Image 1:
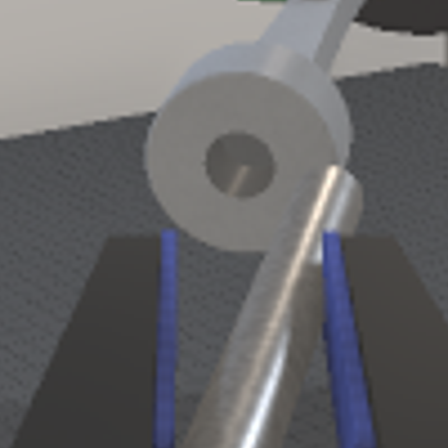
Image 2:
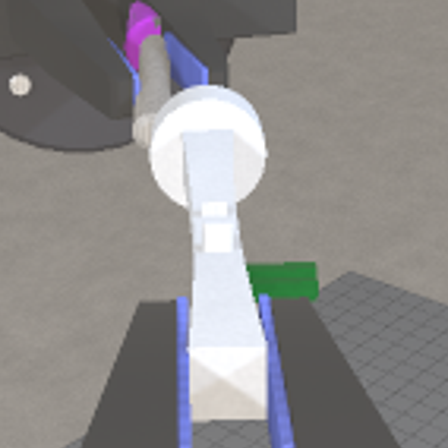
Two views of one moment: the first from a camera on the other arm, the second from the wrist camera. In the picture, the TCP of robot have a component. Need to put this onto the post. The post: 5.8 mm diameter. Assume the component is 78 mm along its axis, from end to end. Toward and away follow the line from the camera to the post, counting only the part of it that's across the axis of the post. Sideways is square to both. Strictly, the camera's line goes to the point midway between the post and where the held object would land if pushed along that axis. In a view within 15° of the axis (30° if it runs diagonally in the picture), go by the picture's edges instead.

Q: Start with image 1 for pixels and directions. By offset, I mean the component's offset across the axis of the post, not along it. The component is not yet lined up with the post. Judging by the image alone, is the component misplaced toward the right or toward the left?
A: Toward the left

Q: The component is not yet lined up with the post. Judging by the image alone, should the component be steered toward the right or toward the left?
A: Toward the right

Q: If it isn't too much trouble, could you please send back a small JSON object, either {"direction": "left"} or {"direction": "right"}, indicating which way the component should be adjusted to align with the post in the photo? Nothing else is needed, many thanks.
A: {"direction": "right"}
